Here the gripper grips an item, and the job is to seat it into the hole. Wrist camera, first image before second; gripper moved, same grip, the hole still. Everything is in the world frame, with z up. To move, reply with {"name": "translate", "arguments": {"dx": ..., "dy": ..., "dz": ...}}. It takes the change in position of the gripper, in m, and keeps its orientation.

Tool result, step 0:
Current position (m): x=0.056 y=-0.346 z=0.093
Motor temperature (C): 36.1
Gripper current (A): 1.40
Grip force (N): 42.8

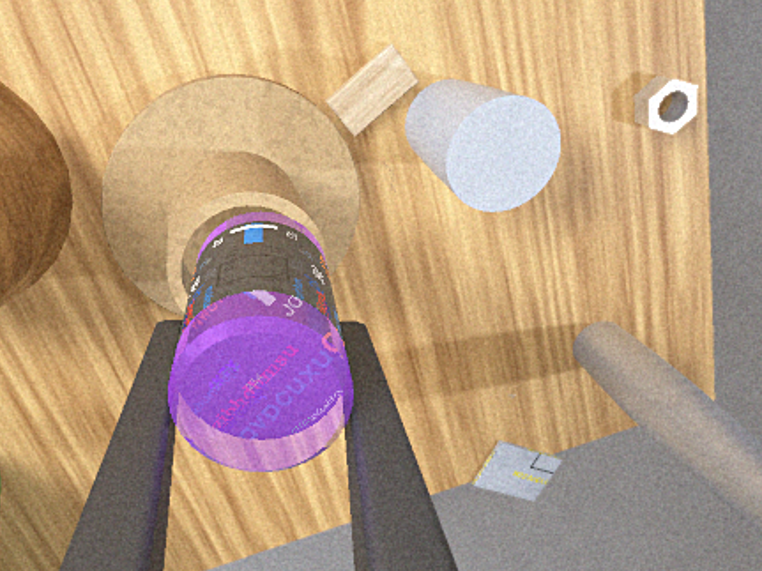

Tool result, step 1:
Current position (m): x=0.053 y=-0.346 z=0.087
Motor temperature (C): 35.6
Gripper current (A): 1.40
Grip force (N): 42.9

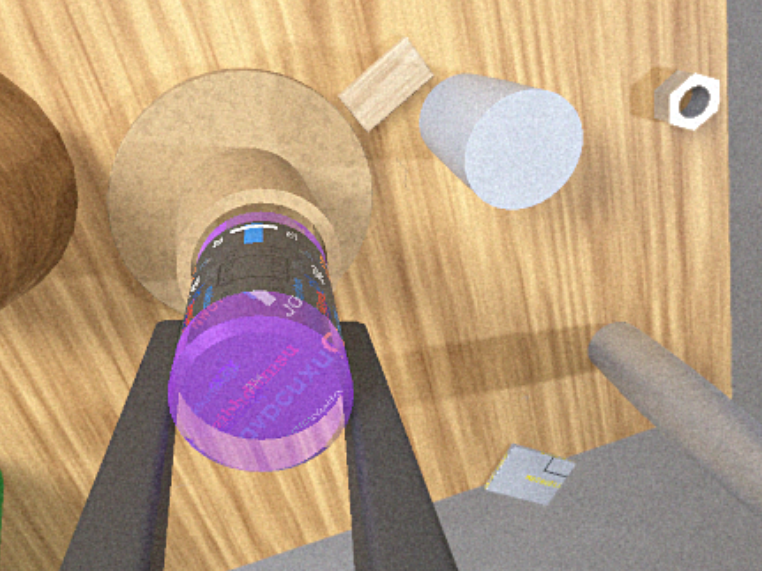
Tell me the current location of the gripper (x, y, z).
x=0.053 y=-0.346 z=0.087
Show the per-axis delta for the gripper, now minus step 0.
x=-0.003 y=0.000 z=-0.006
